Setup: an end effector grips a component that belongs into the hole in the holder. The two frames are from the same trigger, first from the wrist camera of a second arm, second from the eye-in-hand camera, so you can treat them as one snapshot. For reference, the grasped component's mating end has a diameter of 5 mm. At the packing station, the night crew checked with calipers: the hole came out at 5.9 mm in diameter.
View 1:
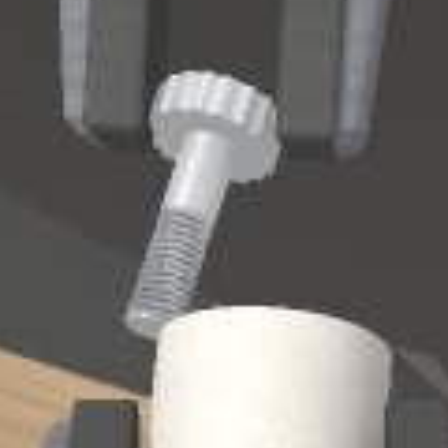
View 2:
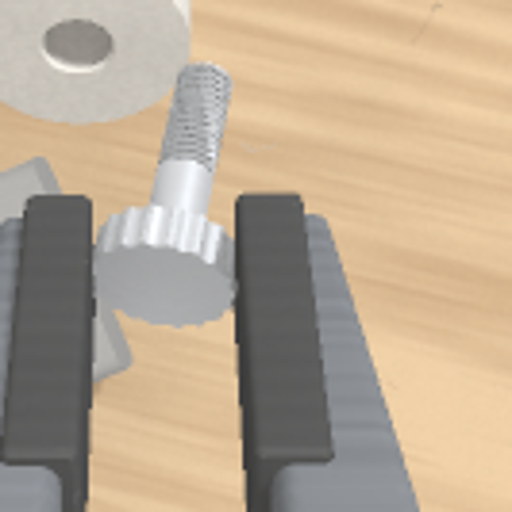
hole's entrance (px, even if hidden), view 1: (274, 349)
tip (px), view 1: (151, 328)
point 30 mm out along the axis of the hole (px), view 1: (304, 26)
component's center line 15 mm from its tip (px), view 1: (200, 178)
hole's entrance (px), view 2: (77, 47)
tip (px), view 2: (205, 79)
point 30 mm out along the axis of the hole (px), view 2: (69, 322)
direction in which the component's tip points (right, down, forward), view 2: [0.19, -0.82, 0.54]
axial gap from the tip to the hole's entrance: 2 mm
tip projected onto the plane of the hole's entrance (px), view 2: (204, 63)
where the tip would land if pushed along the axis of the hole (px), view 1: (148, 350)
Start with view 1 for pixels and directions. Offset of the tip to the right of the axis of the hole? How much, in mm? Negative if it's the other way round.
-11
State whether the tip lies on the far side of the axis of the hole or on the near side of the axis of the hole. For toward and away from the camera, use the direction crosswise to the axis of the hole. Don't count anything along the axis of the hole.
far side
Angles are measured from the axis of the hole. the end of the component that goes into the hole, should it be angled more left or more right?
right
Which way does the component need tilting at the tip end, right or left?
Right
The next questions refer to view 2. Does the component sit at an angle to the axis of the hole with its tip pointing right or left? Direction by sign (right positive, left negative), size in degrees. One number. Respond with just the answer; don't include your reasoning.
10
